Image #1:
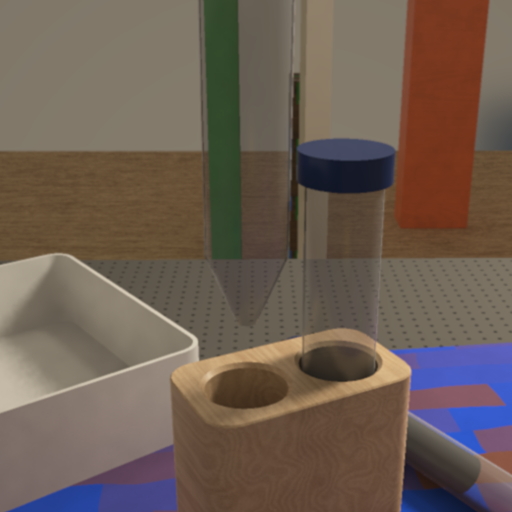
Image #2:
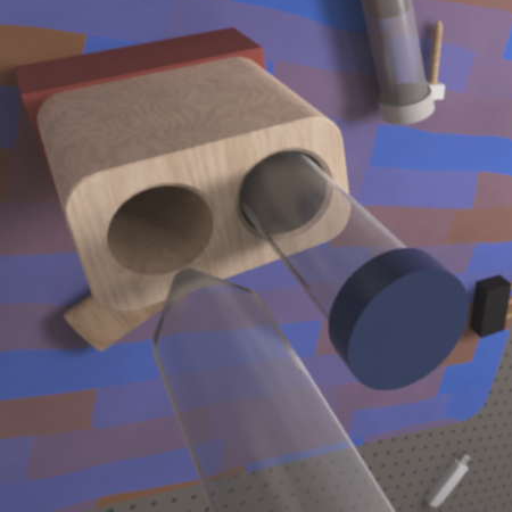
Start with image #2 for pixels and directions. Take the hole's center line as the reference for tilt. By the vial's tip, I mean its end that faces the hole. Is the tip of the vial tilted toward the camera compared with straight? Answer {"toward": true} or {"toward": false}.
{"toward": true}
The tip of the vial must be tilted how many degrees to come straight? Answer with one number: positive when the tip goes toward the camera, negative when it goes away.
-2.1°
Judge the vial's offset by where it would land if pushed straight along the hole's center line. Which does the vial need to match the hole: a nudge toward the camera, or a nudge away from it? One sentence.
It needs a nudge toward the camera.
